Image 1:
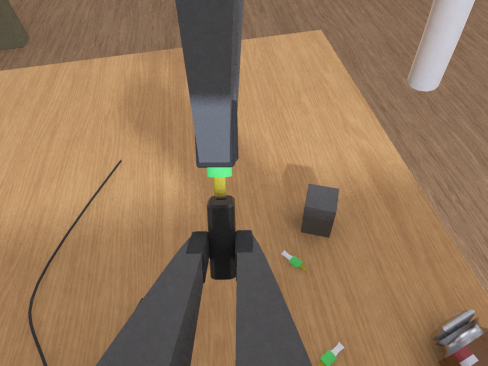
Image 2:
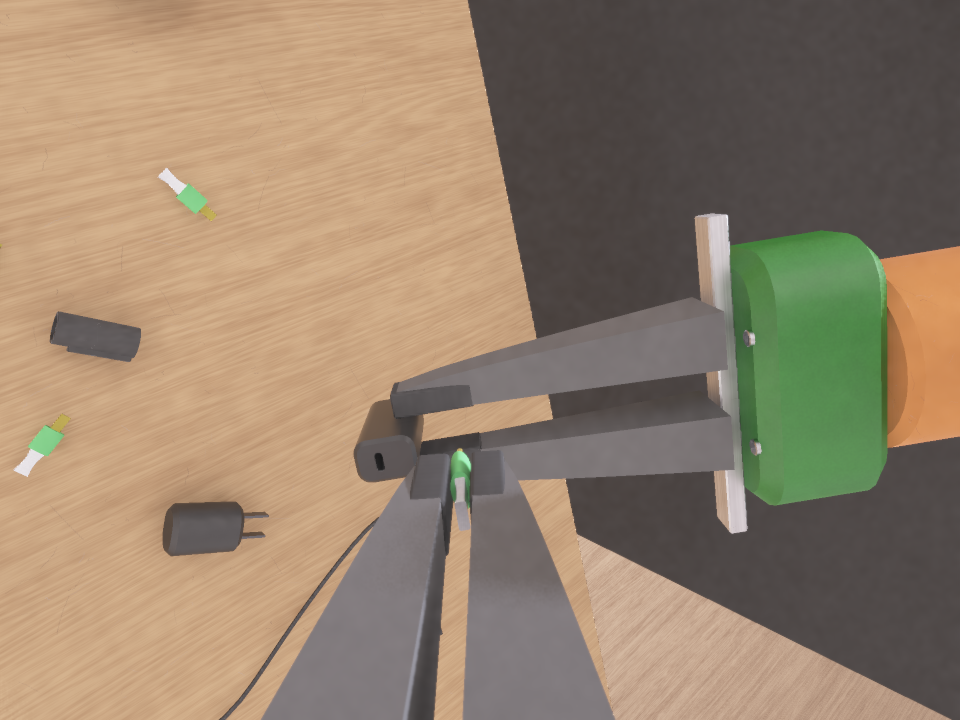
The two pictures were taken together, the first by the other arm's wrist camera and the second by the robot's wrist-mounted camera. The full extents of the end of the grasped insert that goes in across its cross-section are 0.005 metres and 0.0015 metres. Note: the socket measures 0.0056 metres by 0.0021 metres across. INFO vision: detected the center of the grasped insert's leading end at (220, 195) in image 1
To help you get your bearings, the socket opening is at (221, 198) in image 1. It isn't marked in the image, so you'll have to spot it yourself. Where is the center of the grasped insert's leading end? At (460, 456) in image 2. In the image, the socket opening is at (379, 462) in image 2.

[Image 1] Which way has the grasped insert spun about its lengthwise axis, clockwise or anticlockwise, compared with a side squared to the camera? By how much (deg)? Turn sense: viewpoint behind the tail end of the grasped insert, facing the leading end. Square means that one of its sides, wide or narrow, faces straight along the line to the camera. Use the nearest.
Unclear from this view: somewhere between 35.0° clockwise and 4.0° anticlockwise. I'd look again from closer, or from another side.
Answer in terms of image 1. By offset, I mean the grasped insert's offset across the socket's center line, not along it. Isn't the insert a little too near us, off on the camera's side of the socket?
Yes
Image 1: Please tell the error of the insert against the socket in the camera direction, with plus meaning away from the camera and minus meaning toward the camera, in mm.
-24 mm
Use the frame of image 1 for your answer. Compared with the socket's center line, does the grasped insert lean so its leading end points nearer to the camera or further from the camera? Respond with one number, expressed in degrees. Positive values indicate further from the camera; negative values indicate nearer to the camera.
0.0
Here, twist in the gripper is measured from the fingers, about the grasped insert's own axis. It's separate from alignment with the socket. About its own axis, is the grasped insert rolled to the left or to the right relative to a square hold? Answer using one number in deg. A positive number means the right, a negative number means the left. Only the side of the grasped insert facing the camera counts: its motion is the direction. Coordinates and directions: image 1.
5.2
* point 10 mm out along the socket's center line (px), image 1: (220, 179)
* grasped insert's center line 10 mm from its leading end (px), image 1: (219, 172)
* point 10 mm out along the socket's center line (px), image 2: (375, 476)
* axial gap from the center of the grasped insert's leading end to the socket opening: 9 mm
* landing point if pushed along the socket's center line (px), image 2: (460, 444)
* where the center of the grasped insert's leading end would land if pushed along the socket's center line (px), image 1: (221, 215)
